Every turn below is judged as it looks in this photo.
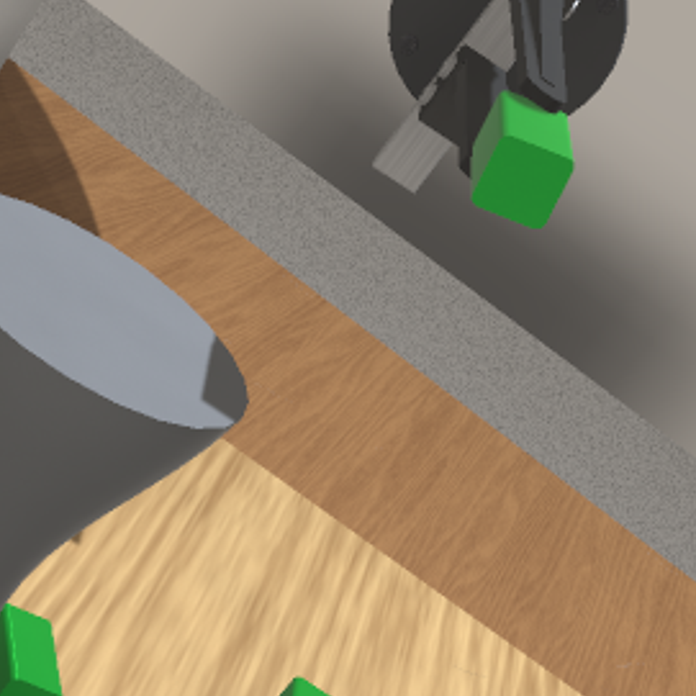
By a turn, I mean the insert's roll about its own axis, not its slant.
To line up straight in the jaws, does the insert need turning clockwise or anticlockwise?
Clockwise
